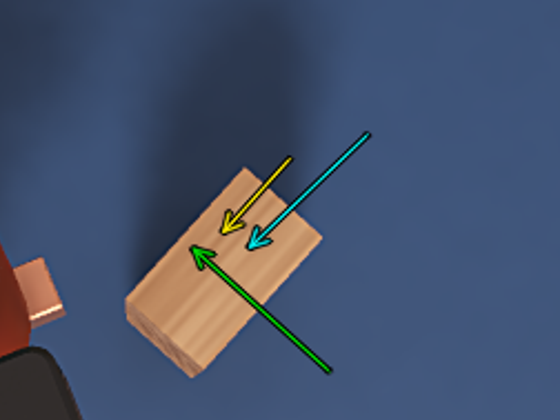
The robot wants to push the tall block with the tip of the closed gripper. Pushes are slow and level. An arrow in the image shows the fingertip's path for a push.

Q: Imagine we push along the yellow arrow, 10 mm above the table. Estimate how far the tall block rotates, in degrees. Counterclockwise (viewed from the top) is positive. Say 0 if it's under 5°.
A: 11
